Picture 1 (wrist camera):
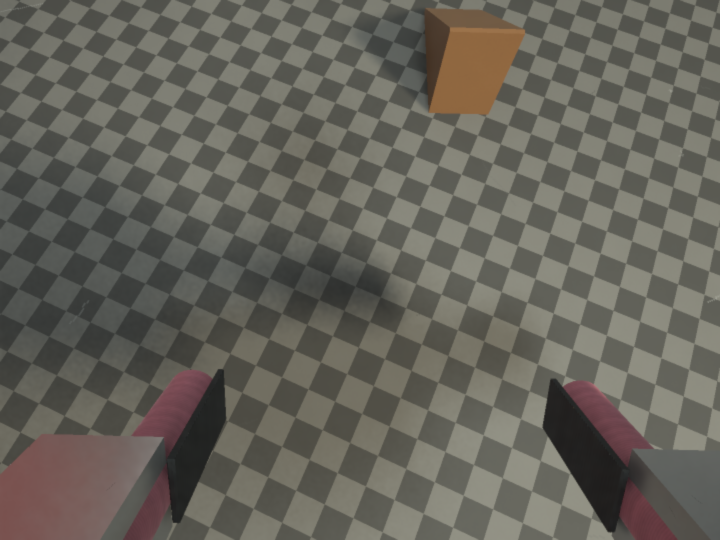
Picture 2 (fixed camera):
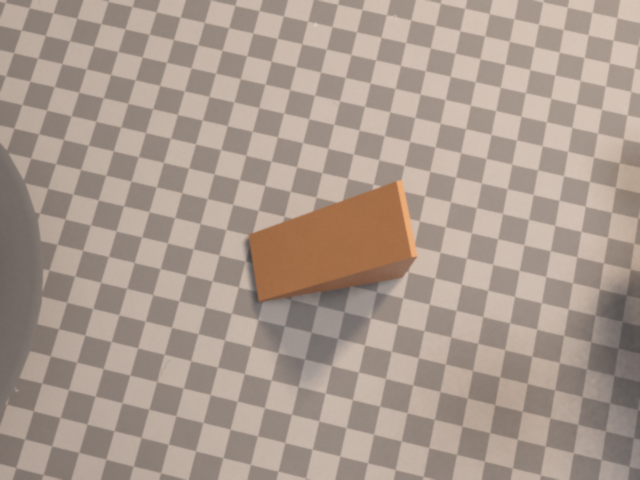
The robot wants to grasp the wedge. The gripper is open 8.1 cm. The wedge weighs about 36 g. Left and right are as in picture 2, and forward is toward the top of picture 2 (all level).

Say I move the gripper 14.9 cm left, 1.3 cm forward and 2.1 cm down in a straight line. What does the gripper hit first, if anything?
Nothing
